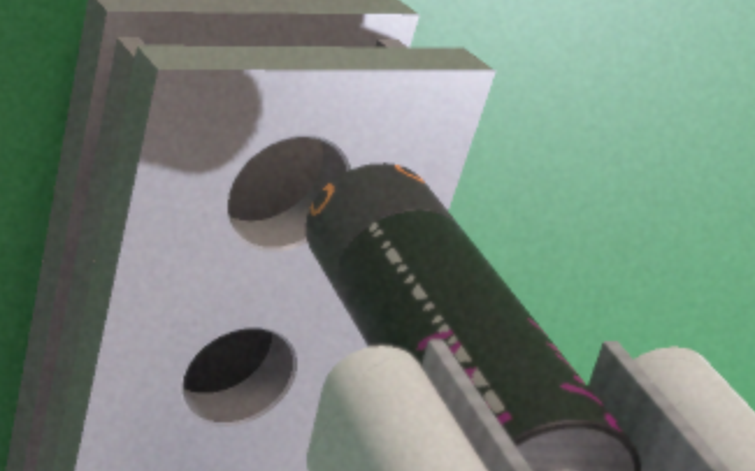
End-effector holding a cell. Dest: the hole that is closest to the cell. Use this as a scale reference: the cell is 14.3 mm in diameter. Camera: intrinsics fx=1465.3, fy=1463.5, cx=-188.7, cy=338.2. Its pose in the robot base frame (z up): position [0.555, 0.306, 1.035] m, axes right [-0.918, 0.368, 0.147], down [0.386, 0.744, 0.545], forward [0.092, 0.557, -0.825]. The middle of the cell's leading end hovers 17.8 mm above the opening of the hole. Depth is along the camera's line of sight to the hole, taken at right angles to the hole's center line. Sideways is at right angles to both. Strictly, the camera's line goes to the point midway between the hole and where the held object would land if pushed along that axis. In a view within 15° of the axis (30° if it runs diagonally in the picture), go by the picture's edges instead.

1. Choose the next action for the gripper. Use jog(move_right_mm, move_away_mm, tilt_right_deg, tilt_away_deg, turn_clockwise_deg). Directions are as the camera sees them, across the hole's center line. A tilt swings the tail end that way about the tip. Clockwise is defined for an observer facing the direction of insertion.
jog(-4.8, 4.0, 5, 7, 0)

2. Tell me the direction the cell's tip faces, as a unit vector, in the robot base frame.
[-0.13, 0.07, -0.99]

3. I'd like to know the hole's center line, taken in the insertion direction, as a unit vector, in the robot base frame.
[0.00, 0.00, -1.00]

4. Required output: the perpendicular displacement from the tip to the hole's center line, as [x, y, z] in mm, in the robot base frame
[2.8, 5.6, 0.0]

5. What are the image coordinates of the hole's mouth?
[288, 195]

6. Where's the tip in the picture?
[367, 218]

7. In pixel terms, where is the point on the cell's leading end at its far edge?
[402, 256]

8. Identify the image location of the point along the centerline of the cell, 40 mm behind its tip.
[508, 422]

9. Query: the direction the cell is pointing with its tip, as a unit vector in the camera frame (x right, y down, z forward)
[0.00, -0.54, 0.84]

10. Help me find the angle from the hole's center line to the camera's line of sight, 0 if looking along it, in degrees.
38°

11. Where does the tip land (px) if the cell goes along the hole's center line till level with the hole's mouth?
[302, 149]

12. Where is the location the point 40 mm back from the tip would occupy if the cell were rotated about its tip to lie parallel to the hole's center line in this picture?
[568, 425]
